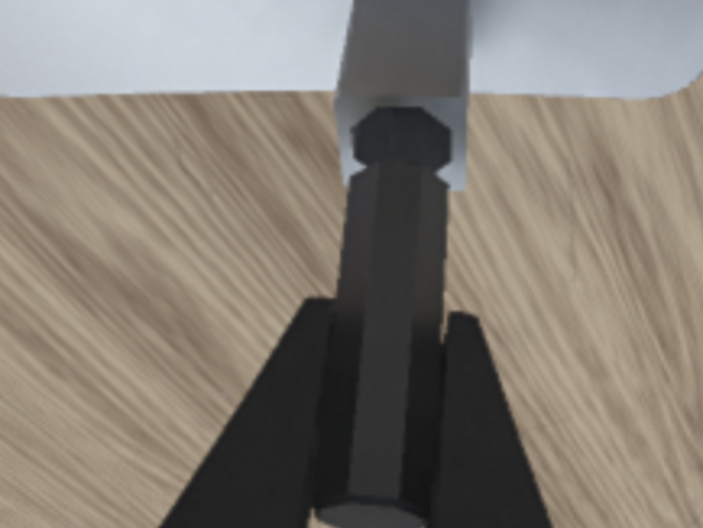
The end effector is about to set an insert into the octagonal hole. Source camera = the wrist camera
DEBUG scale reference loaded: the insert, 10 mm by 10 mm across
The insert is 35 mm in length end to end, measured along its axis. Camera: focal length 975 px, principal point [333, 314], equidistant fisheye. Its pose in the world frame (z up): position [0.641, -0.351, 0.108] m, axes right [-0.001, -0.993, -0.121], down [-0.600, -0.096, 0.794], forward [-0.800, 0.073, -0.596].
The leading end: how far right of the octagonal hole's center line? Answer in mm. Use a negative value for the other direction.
+0.1

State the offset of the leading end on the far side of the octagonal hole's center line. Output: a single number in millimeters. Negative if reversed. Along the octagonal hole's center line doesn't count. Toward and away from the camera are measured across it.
+1.5

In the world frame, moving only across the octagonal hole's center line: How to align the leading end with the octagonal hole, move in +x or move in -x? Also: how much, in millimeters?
+x, 1.5 mm

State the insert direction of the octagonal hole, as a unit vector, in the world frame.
[0.00, 0.00, -1.00]

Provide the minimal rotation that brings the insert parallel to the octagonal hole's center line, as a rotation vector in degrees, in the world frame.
[-1, 8, 0]

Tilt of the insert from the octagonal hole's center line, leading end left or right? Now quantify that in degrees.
Left, 1 degree

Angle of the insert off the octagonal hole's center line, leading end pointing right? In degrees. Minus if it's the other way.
-1

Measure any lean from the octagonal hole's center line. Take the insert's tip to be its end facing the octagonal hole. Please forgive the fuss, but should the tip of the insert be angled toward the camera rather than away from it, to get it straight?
No

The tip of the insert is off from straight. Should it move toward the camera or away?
away

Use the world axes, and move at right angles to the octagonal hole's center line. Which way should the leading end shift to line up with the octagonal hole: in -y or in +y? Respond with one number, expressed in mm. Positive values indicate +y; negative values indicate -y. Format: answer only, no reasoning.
+0.1

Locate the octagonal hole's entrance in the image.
[401, 144]

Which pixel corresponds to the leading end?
[398, 187]

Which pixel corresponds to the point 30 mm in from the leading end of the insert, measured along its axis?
[375, 468]

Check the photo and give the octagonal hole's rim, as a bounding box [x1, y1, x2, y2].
[350, 106, 452, 180]

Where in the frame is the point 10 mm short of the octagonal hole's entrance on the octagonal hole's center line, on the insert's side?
[394, 215]

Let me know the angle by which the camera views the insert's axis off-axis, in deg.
54 degrees

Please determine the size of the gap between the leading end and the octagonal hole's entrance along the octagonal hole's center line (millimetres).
4.8 mm

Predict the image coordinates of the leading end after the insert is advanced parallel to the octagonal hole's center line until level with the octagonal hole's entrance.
[402, 155]

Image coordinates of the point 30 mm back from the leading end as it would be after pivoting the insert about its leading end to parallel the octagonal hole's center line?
[369, 447]

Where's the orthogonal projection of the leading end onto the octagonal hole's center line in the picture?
[398, 177]

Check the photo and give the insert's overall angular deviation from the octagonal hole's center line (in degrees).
8 degrees

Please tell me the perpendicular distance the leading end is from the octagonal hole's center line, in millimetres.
1.5 mm
